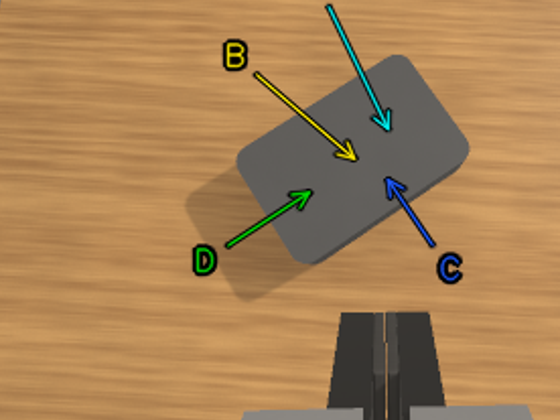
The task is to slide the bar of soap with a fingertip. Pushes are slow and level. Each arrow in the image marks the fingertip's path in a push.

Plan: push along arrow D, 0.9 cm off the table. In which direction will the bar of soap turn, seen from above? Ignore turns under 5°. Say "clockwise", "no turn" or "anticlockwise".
no turn

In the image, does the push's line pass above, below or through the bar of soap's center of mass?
Through it

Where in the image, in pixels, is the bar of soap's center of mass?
(354, 160)

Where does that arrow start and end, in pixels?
From (228, 245) to (309, 192)
